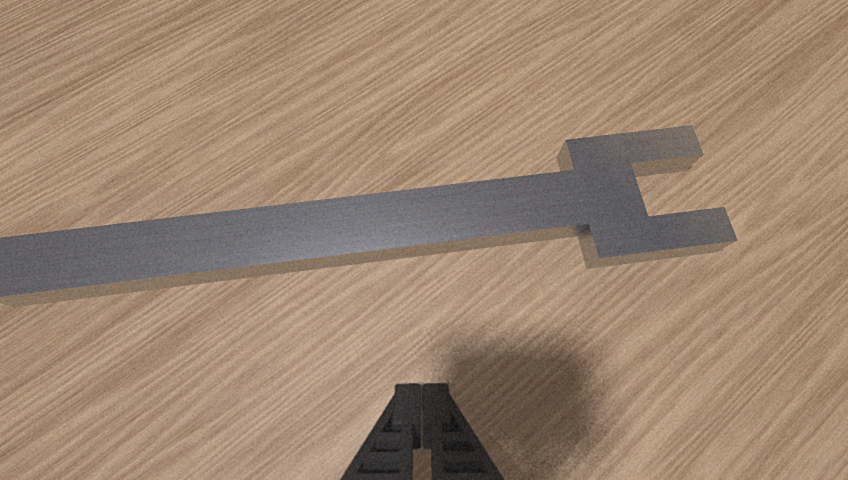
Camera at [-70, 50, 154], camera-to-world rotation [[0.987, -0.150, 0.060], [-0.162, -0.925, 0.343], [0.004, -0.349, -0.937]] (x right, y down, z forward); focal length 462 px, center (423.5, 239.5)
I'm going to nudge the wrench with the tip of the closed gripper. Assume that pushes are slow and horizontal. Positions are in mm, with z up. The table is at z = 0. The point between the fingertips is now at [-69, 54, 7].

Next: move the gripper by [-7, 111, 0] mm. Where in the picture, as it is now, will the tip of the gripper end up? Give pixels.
[357, 96]

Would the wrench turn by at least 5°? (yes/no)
yes
